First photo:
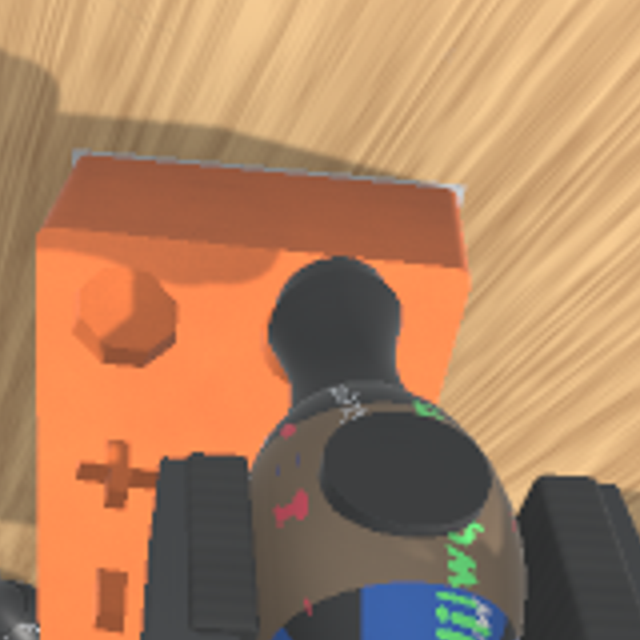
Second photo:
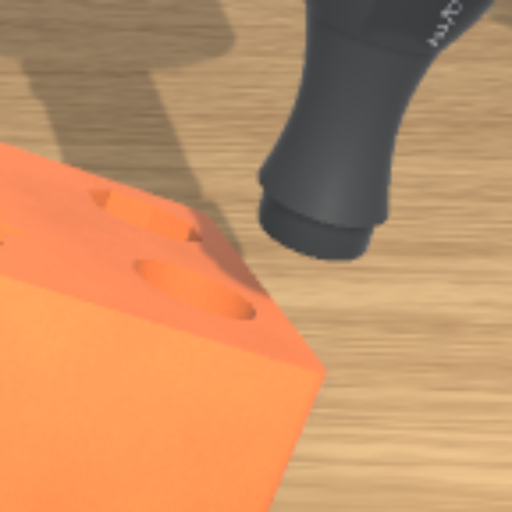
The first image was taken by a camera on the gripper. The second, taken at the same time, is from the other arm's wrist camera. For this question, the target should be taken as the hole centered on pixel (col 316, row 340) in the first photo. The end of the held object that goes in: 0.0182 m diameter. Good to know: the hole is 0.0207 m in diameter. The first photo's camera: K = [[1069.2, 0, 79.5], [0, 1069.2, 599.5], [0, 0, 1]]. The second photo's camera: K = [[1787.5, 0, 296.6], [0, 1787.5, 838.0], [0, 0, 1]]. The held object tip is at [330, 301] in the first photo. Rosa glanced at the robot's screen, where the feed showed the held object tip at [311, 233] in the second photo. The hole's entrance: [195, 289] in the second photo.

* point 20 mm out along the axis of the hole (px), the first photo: [312, 397]
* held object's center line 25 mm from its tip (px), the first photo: [346, 403]
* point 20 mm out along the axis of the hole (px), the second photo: [241, 164]
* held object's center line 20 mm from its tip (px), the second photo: [349, 108]
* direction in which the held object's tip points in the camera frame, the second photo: [-0.28, 0.71, 0.64]
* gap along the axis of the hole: 13.8 mm
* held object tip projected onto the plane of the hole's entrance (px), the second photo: [278, 316]
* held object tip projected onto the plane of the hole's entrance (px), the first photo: [332, 265]

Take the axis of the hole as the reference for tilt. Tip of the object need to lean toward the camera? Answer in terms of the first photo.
No

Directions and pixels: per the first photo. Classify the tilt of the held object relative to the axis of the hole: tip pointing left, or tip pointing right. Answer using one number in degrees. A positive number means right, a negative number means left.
-7.4

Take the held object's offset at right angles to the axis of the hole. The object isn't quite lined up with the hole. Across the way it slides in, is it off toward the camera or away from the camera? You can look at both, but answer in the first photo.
toward

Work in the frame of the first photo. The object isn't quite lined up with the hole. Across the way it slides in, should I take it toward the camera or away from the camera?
away

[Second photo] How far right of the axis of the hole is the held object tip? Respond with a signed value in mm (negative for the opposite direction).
+13.7

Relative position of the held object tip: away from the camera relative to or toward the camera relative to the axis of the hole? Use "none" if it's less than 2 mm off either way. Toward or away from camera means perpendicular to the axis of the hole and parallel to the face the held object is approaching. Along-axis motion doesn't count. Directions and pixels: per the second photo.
away

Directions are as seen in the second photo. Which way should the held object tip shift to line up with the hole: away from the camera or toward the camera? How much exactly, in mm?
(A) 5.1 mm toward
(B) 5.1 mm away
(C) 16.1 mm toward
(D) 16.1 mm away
A
